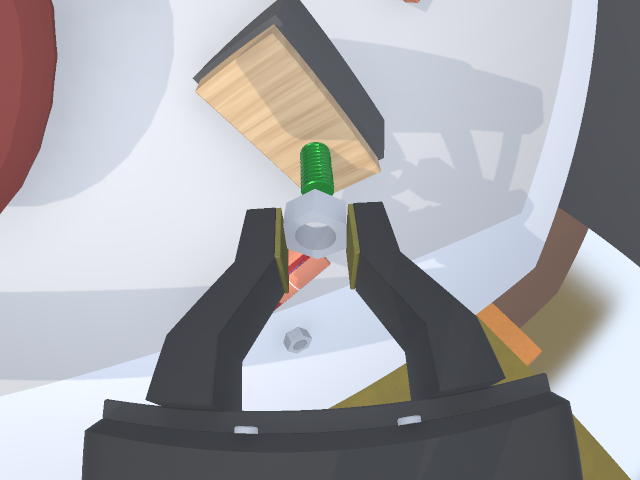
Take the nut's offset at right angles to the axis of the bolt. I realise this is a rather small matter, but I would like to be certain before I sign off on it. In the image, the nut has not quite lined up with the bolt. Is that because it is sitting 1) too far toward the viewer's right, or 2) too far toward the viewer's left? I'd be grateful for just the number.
2
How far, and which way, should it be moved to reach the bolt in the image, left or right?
0.7 mm right
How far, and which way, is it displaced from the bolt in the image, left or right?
0.7 mm left
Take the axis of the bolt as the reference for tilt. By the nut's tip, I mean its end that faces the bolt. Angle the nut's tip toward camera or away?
toward
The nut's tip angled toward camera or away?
away
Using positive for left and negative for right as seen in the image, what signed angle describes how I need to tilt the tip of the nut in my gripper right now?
5°
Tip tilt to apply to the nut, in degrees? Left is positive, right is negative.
+5°
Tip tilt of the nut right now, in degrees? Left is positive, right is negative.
-5°
